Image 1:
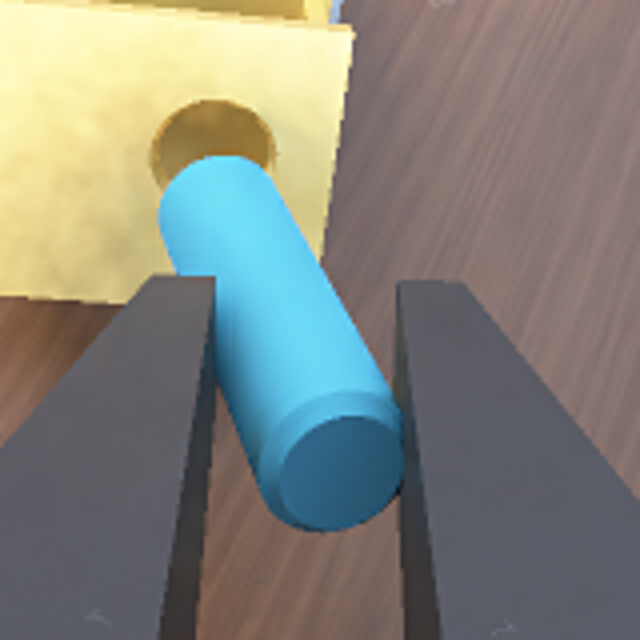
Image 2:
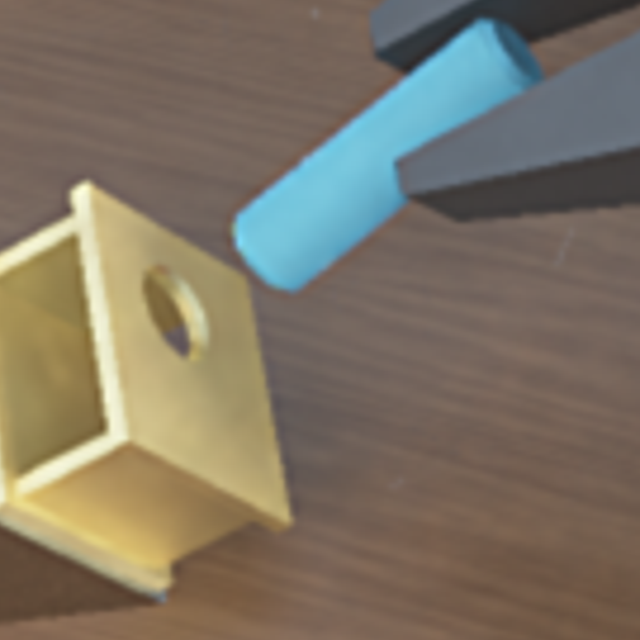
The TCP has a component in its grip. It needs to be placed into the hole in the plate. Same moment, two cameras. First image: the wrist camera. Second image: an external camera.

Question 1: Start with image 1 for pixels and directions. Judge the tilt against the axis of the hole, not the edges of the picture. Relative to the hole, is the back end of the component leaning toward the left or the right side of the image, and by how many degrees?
Toward the right side, 11.0 degrees

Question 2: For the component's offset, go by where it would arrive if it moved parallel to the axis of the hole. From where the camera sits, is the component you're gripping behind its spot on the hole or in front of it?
In front

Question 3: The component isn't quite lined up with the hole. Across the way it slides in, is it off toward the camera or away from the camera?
toward
